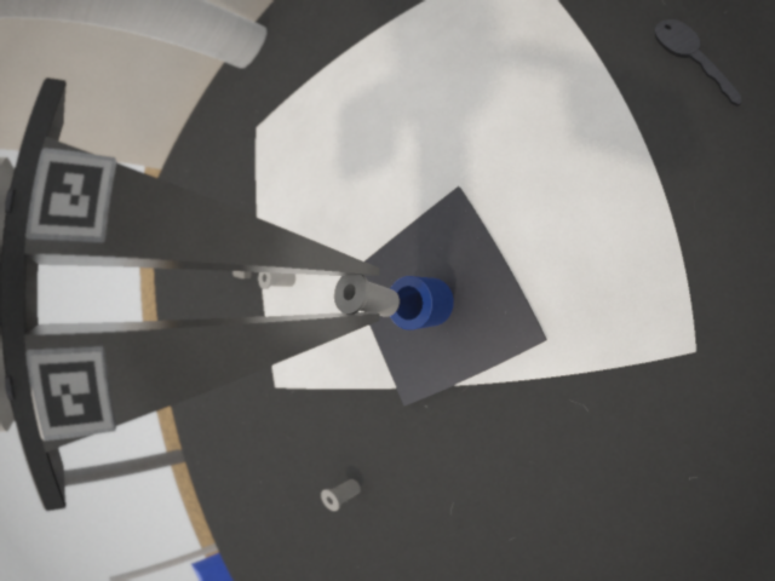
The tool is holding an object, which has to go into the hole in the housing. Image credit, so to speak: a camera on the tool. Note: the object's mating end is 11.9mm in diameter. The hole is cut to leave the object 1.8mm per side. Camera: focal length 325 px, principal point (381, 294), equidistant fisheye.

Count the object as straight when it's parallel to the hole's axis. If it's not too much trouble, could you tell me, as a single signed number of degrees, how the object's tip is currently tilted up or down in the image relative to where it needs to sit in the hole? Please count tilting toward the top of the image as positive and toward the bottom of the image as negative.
-11°

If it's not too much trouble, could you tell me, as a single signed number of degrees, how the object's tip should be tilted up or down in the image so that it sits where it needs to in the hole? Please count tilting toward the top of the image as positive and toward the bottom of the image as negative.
+11°

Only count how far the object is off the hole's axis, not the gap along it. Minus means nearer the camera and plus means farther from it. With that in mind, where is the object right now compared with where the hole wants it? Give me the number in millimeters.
+3.2 mm
